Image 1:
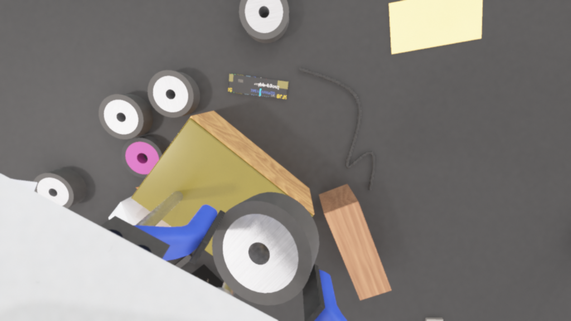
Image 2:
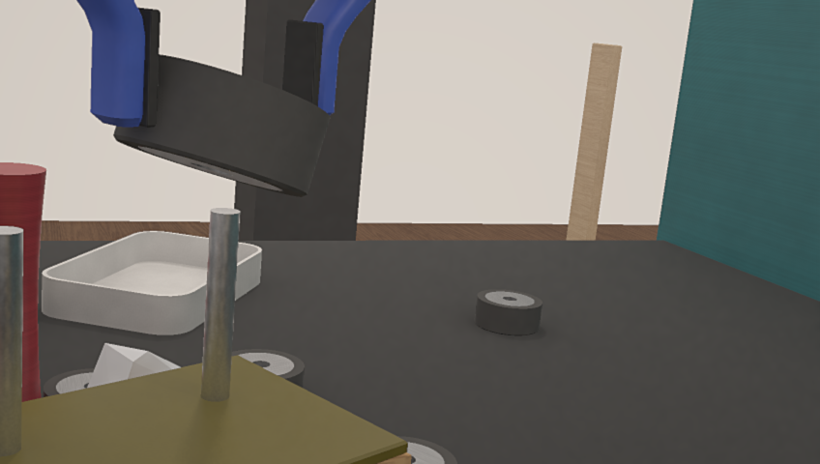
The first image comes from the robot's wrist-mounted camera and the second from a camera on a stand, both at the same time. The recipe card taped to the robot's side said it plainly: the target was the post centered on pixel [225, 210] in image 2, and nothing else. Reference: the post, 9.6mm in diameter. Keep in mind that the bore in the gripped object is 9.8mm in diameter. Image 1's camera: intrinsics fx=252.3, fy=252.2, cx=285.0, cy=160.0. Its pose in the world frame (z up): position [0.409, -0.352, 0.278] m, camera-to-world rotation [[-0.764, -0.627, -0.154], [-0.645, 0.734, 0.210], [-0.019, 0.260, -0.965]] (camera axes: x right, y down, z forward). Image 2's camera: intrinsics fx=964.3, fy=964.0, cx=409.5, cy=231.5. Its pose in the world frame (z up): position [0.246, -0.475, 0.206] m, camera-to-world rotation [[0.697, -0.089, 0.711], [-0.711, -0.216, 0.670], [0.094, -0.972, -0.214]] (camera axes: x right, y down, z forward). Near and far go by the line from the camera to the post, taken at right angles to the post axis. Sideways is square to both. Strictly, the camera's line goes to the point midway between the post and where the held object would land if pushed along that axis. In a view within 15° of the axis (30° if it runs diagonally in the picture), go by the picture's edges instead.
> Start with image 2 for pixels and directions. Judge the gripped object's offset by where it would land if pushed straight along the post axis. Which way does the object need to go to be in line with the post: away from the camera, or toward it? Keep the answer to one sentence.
It needs to go away from the camera.
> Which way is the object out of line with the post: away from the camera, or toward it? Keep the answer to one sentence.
It is out of line toward the camera.
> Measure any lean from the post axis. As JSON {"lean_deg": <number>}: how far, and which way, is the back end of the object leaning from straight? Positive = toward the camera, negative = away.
{"lean_deg": -13}
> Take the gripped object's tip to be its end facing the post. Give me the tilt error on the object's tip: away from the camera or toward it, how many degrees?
Toward the camera, 13°
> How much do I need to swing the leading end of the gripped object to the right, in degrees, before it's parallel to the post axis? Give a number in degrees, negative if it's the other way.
13
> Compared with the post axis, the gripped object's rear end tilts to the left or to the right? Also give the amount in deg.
13 degrees right
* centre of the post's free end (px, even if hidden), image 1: (133, 236)
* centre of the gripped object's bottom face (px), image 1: (274, 236)
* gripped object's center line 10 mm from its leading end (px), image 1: (266, 244)
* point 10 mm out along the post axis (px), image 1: (123, 246)
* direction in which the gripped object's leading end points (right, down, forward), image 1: [0.28, -0.08, 0.96]
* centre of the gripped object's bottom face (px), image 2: (211, 169)
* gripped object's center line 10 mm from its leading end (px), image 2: (224, 127)
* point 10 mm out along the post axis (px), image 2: (226, 180)
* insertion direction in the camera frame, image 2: [-0.09, 0.97, 0.21]
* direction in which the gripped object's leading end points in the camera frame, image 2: [-0.28, 0.96, -0.05]
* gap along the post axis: 29 mm
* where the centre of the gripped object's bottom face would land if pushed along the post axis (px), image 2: (204, 291)
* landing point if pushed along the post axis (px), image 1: (277, 210)
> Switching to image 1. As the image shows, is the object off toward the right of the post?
Yes
